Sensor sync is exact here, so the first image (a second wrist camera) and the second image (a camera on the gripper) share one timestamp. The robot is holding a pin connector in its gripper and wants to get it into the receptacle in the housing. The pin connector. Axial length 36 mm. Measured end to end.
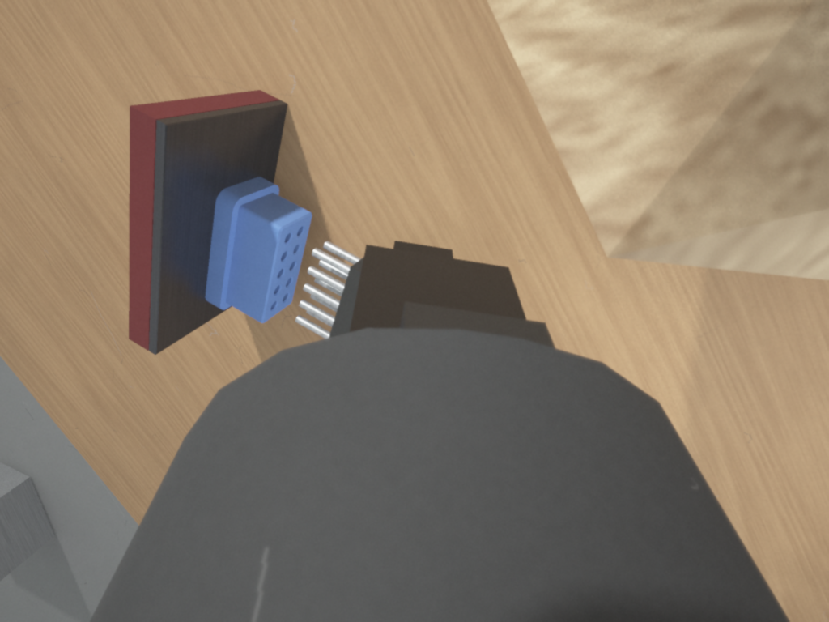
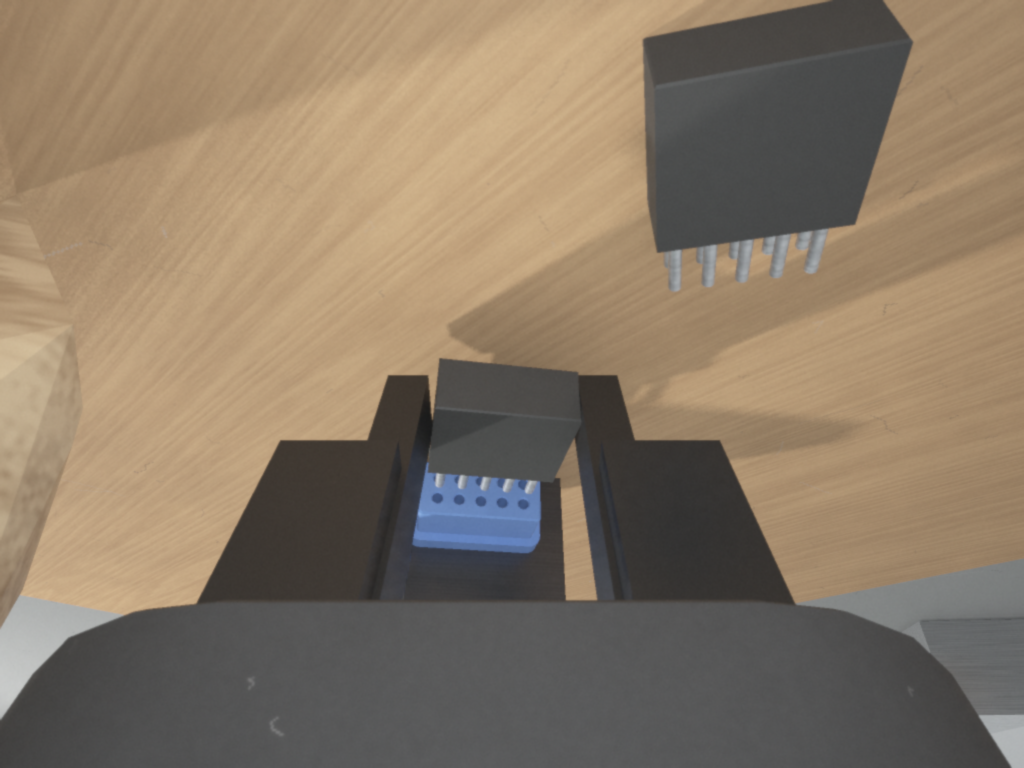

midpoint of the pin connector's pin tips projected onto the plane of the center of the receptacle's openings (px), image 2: (481, 489)
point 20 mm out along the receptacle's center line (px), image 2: (492, 449)
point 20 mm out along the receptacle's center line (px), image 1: (355, 307)
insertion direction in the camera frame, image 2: [-0.16, 0.57, 0.81]
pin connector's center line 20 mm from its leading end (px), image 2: (497, 432)
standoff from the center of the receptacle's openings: 0.70 cm
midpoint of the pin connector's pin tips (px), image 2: (485, 476)
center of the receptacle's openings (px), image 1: (287, 269)
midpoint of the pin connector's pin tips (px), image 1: (311, 282)
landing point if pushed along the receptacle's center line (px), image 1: (287, 269)
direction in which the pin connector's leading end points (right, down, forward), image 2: [-0.16, 0.57, 0.81]
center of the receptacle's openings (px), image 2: (481, 490)
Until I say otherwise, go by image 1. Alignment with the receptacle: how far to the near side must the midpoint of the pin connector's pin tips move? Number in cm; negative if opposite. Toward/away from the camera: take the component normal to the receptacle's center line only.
0.02
